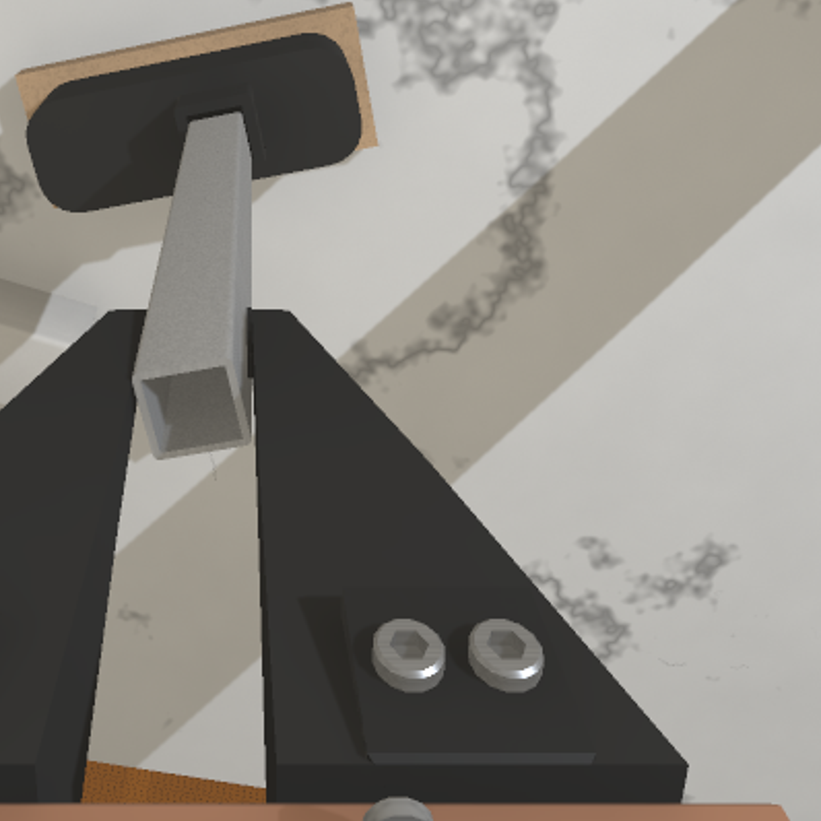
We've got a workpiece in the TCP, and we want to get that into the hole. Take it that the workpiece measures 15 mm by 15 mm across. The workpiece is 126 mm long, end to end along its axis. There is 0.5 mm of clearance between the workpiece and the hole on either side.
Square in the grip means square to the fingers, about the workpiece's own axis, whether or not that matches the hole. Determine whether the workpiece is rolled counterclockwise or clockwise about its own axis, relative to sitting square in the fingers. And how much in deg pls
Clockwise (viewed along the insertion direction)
Counterclockwise, 12°
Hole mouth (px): x=219, y=137
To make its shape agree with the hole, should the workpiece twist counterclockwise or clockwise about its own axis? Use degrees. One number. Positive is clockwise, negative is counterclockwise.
0
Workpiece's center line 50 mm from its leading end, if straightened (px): x=212, y=211
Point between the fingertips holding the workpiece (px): x=199, y=317
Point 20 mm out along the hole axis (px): x=216, y=161
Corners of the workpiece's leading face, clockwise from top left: x=188, y=122, x=241, y=111, x=252, y=161, x=200, y=172
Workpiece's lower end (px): x=220, y=142
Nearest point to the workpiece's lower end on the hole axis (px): x=219, y=142
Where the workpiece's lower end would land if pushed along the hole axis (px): x=221, y=137
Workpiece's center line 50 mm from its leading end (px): x=213, y=210
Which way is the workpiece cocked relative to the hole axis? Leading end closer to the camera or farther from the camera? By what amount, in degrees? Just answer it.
0°
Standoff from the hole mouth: 4.3 mm
